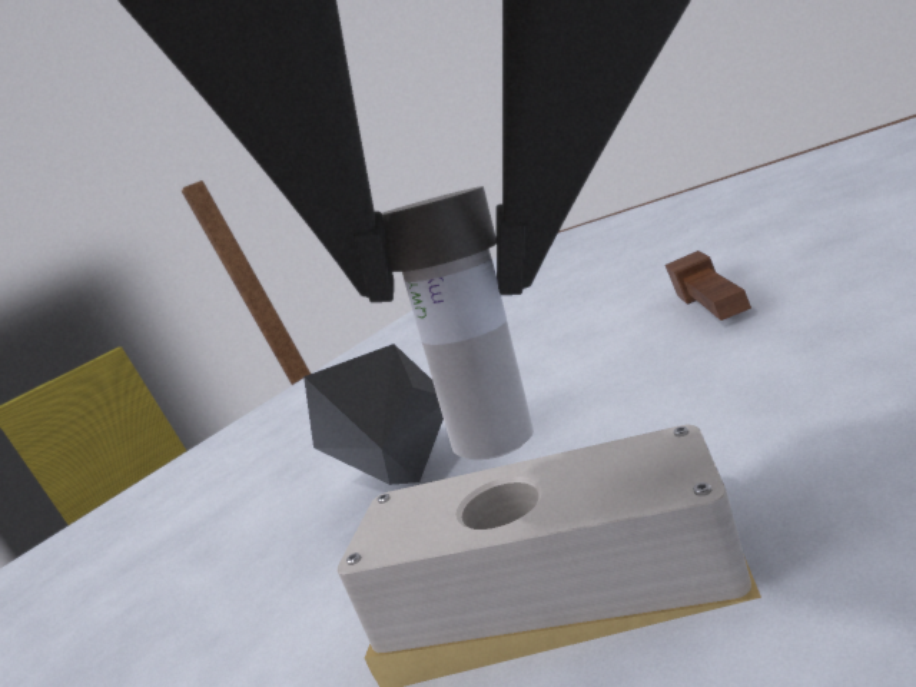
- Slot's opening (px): (498, 501)
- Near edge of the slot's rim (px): (505, 522)
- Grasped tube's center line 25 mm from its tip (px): (469, 351)
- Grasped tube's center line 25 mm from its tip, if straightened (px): (461, 353)
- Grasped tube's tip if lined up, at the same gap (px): (468, 419)
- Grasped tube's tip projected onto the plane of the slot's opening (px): (526, 532)
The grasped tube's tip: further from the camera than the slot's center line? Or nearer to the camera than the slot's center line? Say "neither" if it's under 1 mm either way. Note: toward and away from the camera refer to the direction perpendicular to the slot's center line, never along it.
Nearer
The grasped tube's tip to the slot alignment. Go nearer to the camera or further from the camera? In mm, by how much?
21 mm further
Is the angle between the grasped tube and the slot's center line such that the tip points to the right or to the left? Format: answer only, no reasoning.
Left
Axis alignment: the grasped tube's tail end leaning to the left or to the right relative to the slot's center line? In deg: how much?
5 deg right
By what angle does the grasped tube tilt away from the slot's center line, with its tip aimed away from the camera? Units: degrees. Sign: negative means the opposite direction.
0
